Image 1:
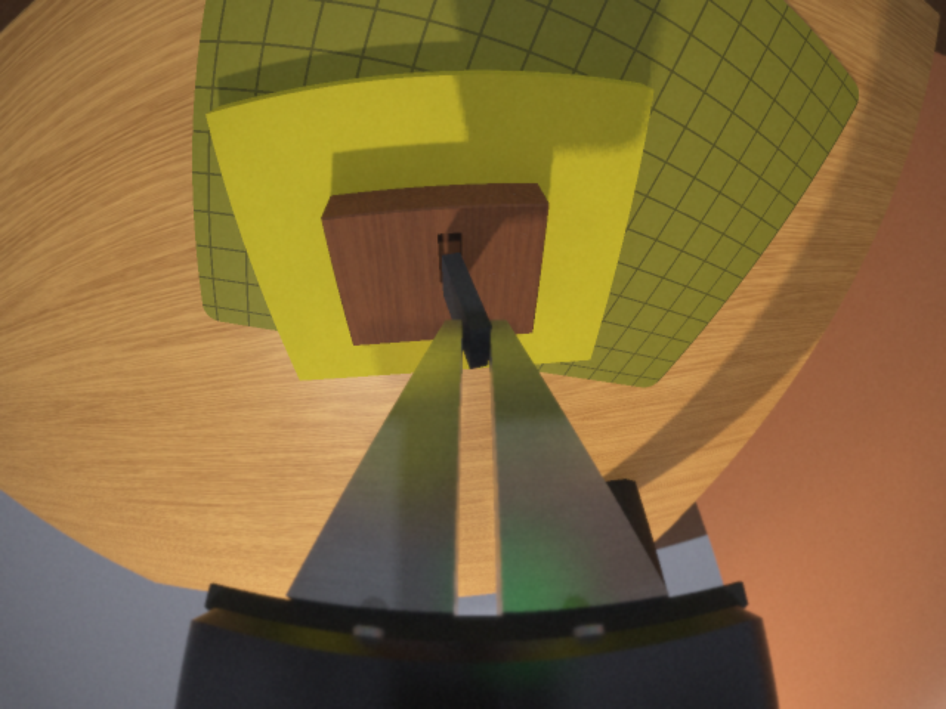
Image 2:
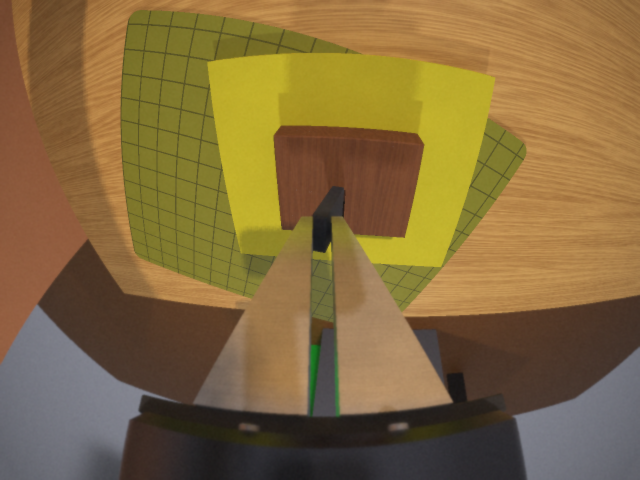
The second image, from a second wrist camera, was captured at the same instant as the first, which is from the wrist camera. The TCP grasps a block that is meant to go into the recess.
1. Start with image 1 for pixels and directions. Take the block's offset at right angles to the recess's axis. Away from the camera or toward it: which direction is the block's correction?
Toward the camera.
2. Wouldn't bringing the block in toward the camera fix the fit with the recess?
Yes
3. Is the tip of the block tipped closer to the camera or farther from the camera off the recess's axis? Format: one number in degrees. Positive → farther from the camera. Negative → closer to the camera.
-7.2
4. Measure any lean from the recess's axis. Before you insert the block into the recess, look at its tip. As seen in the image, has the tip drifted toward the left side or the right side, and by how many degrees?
The left side, 10.7 degrees
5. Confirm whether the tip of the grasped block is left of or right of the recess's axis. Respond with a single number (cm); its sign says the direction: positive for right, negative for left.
0.0
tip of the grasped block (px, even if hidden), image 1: [450, 272]
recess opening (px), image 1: [450, 258]
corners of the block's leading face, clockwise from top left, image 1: [444, 255], [456, 253], [456, 288], [445, 290]
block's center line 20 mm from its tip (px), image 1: [466, 313]
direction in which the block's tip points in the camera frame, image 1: [-0.29, -0.77, 0.57]
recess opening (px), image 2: [337, 205]
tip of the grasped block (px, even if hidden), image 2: [337, 201]
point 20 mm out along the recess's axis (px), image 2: [335, 227]
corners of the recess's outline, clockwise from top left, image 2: [330, 189], [345, 190], [343, 221], [329, 220]
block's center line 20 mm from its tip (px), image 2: [327, 219]
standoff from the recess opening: 0.3 cm
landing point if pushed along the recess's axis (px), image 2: [338, 199]
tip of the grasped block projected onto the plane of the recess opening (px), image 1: [450, 268]
